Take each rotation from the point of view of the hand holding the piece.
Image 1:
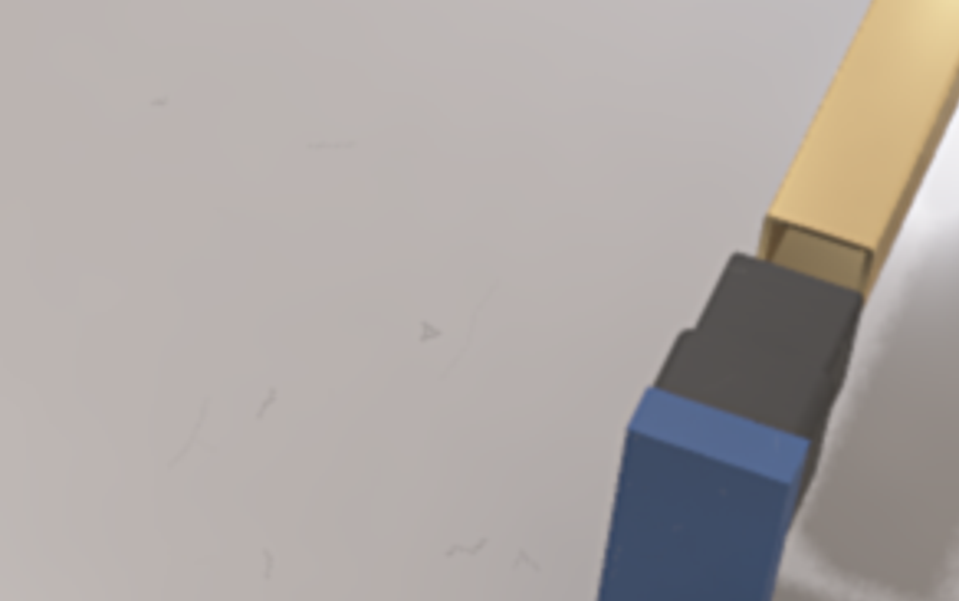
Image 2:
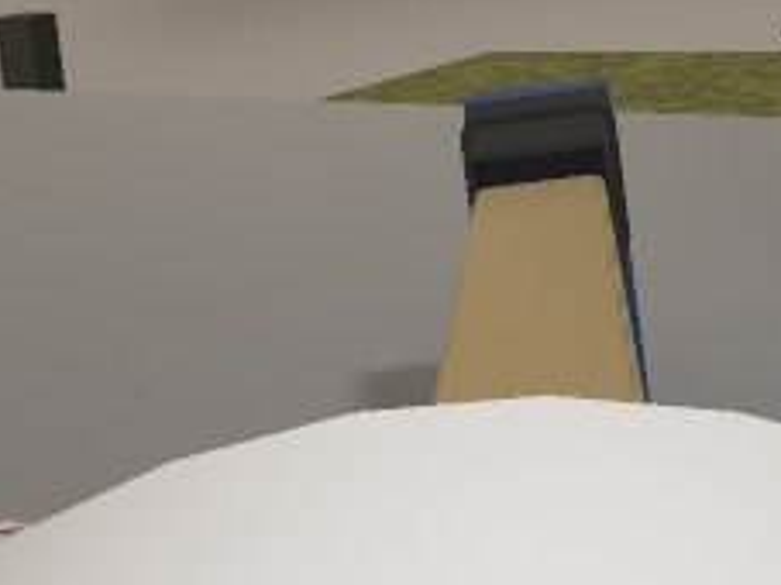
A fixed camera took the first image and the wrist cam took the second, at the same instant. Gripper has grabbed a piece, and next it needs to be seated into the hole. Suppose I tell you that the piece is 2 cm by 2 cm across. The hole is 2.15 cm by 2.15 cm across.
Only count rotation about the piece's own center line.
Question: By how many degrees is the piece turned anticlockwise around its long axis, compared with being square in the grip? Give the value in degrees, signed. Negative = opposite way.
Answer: 7.4
